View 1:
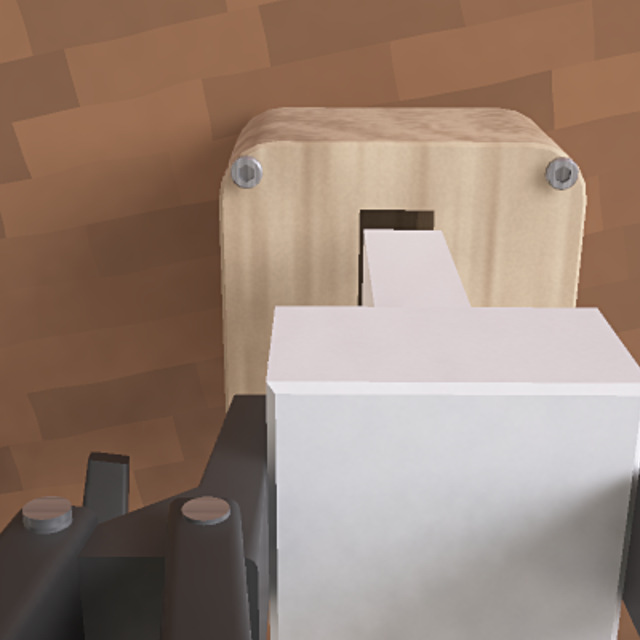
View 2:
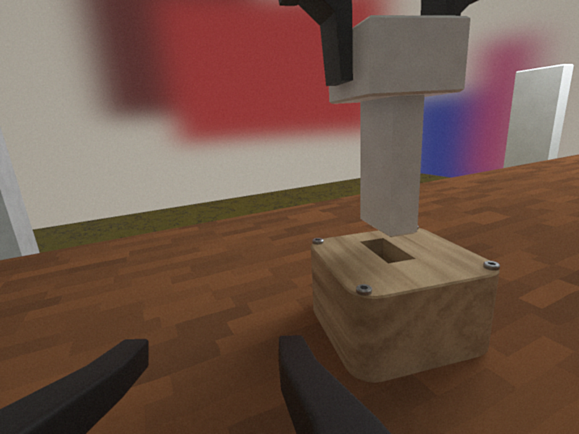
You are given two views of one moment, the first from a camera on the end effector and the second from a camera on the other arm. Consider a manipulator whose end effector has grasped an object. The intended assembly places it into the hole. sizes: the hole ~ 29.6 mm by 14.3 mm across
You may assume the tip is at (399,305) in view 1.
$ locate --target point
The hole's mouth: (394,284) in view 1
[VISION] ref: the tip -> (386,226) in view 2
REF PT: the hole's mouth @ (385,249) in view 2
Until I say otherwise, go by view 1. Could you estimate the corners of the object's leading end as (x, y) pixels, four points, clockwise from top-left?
(370,234), (433,234), (427,372), (366,371)
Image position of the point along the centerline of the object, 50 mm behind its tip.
(422,418)
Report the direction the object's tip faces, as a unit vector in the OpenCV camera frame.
[0.00, -0.39, 0.92]
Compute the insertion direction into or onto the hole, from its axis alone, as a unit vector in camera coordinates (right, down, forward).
[0.00, -0.39, 0.92]
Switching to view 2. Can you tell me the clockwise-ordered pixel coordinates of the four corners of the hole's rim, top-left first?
(359,241), (383,237), (416,258), (388,263)
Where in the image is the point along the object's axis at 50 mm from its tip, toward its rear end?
(389,121)
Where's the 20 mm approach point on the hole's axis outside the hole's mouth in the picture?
(386,211)
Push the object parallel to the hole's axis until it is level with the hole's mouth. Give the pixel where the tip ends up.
(385,249)
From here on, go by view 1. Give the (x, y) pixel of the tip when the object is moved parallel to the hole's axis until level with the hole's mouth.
(395,284)
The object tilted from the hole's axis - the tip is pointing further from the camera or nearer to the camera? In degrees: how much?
Further, 0.2°
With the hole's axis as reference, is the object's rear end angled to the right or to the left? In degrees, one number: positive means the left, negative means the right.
0.0
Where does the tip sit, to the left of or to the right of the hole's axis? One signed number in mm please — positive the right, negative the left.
0.1
